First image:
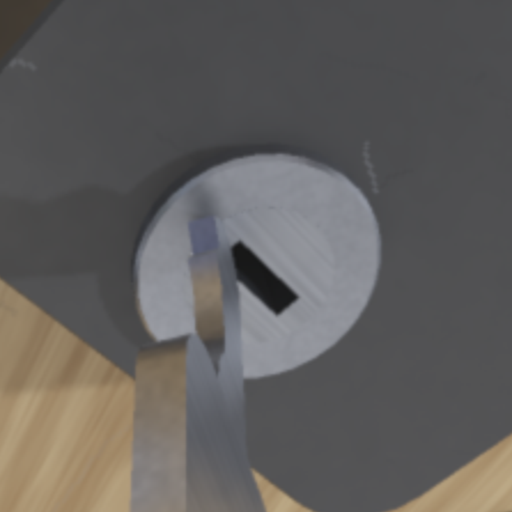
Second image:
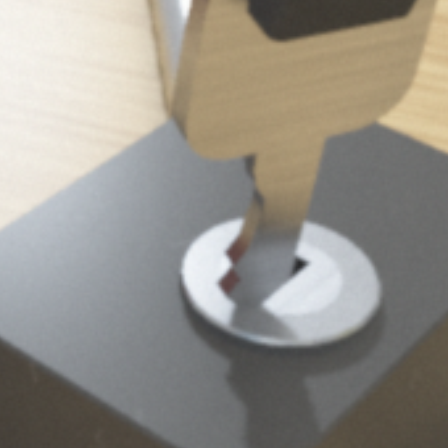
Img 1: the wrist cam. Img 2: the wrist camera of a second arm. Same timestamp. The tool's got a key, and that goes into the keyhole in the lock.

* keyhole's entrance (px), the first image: (259, 279)
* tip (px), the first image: (213, 237)
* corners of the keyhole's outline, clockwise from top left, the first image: (216, 260), (239, 238), (300, 297), (277, 316)
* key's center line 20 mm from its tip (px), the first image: (217, 389)
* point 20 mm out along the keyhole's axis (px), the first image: (302, 417)
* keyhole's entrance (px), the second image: (280, 275)
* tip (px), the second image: (247, 299)
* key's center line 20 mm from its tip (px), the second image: (277, 173)
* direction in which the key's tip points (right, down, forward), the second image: [-0.10, 0.79, 0.60]
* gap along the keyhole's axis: 0 mm
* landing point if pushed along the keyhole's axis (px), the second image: (247, 302)
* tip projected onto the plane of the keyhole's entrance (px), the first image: (213, 235)
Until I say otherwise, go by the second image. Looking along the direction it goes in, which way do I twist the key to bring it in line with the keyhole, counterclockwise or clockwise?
Twist it 25° counterclockwise.
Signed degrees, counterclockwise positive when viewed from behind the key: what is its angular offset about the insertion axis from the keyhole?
-25
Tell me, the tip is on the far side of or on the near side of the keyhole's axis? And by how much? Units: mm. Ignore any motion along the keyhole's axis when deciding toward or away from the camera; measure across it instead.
near side, 6 mm
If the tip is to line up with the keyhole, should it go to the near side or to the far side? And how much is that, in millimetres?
far side, 6 mm
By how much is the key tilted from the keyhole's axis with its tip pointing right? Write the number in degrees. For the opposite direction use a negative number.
-5
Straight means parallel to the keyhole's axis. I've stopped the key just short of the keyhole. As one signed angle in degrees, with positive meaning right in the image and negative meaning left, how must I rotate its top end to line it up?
-5°
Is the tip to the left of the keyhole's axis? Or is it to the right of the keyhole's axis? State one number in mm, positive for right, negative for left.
-3
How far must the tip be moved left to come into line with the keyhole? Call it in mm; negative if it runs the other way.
-3
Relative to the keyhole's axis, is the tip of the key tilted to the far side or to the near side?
far side
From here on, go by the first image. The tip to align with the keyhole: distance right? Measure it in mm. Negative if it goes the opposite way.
3
